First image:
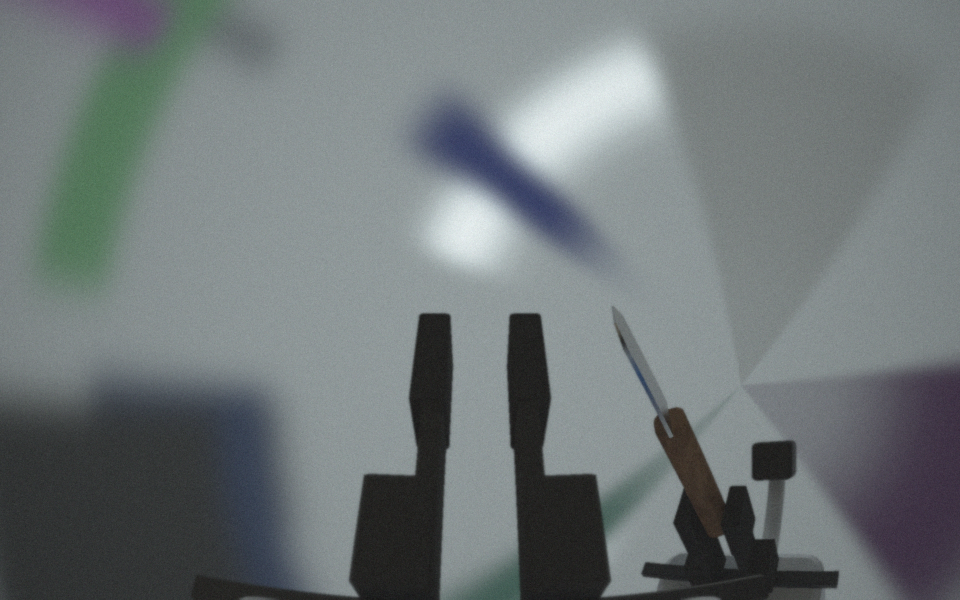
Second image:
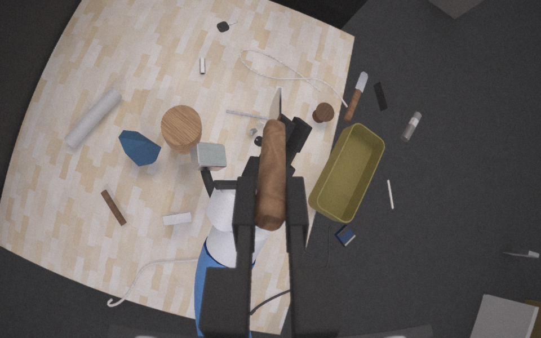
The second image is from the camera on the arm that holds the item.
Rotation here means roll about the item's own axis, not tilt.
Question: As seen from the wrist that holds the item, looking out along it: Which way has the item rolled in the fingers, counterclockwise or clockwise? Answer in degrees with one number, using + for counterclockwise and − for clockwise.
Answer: -22
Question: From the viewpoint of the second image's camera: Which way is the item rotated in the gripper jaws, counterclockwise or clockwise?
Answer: Clockwise
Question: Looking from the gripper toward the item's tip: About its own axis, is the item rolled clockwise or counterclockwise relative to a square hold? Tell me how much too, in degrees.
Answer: 22 deg clockwise
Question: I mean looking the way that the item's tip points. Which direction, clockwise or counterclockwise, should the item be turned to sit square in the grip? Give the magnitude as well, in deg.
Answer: 22 deg counterclockwise
